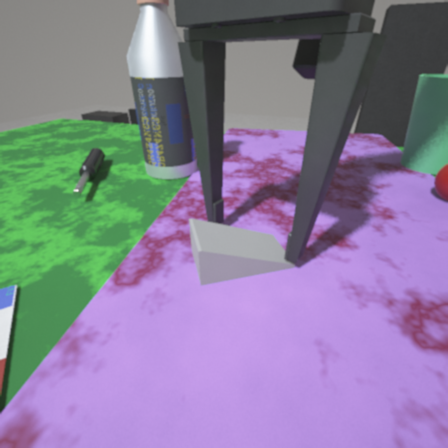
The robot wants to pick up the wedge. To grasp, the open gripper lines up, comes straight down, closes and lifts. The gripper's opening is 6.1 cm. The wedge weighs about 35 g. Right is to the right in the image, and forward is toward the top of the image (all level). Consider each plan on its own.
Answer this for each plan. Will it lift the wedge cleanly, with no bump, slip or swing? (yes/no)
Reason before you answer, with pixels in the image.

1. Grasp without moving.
Open fingertips: [220, 224] and [287, 255]
Their height above the table: 0.8 cm
Way in: clear.
The fingers overlap it by 0.8 cm from their tips.
They meet a corner or a slope.
That's too steep for friction to hold.
Answer: no

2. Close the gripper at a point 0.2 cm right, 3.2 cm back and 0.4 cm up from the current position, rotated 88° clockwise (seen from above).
Open fingertips: [231, 292] and [281, 241]
Their height above the table: 1.1 cm
Way in: clear.
The fingers overlap it by 0.5 cm from their tips.
They meet a corner or a slope.
That's too steep for friction to hold.
Answer: no
